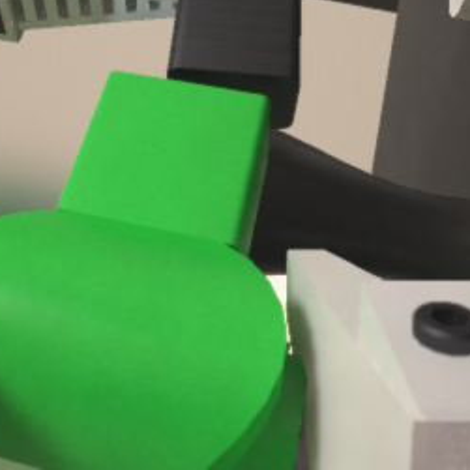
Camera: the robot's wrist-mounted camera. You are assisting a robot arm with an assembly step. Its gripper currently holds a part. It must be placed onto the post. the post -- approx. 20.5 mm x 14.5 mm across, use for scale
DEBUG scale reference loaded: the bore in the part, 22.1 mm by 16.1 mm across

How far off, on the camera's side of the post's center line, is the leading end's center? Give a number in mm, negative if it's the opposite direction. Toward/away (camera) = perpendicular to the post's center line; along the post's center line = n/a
-2
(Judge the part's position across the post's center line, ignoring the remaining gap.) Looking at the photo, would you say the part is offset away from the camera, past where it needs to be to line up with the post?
Yes
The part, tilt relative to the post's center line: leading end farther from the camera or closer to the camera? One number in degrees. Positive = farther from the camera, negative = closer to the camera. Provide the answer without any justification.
0
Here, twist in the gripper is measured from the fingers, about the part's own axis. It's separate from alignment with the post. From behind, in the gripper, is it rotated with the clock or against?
against
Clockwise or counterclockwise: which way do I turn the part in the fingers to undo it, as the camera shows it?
clockwise
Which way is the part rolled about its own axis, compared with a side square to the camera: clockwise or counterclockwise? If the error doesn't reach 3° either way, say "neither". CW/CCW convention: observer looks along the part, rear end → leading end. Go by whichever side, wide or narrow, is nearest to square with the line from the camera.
Counterclockwise
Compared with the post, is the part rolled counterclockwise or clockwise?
Counterclockwise
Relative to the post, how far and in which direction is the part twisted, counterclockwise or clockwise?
It's twisted 3° counterclockwise.
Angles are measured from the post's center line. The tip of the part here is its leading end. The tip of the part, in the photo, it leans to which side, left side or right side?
right
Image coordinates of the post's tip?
(231, 99)
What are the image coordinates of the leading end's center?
(191, 117)
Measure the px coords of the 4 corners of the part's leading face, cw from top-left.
(108, 67), (271, 95), (267, 163), (122, 136)
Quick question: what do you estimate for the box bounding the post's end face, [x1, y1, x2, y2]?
[166, 66, 302, 130]
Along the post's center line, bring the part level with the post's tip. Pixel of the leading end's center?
(192, 104)
